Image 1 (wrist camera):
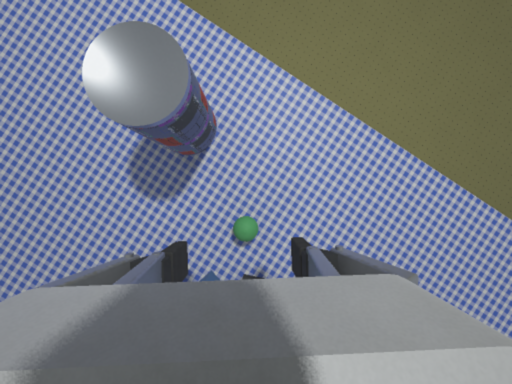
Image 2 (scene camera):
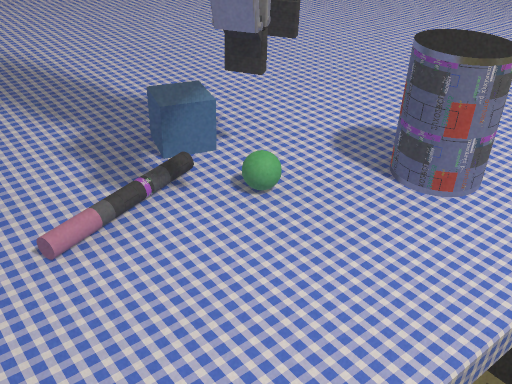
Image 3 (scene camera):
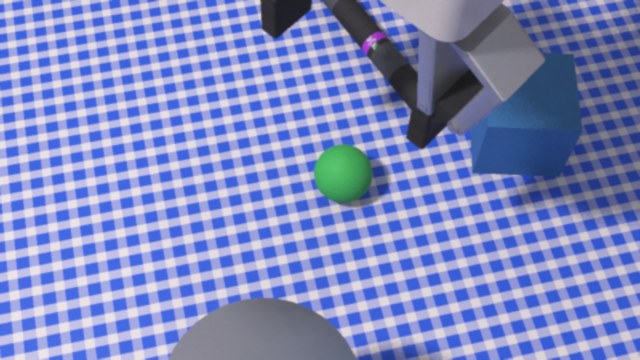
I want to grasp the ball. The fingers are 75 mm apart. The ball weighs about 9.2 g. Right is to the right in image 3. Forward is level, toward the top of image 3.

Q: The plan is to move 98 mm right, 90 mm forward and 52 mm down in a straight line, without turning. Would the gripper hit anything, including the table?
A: No.
